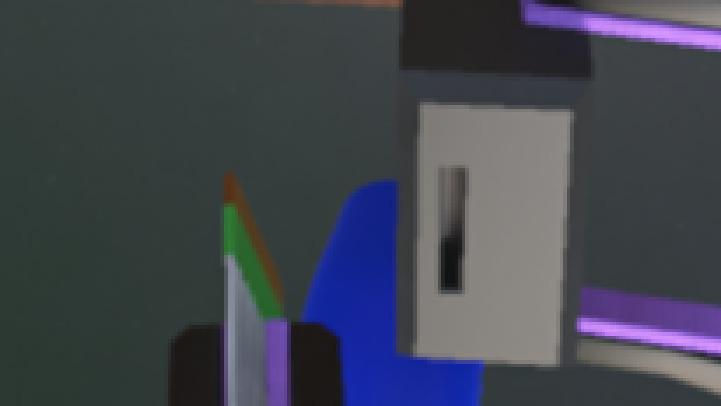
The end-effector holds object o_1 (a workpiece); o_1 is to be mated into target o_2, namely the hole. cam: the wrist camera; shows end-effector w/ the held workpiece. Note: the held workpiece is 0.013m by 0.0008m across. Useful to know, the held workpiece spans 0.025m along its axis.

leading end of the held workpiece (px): [252, 227]
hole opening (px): [452, 231]
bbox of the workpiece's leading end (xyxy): [224, 171, 280, 281]
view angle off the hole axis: 43 degrees
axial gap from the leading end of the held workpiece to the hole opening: 1.6 mm
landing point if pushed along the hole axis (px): [254, 215]
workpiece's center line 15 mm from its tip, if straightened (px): [233, 358]
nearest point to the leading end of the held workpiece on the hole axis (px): [451, 243]
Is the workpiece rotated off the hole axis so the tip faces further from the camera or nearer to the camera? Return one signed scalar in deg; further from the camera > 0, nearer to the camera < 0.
1
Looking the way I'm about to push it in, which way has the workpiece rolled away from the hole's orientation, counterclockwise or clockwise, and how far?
Counterclockwise, 18°.
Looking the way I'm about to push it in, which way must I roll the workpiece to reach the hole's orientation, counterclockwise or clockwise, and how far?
Clockwise, 18°.
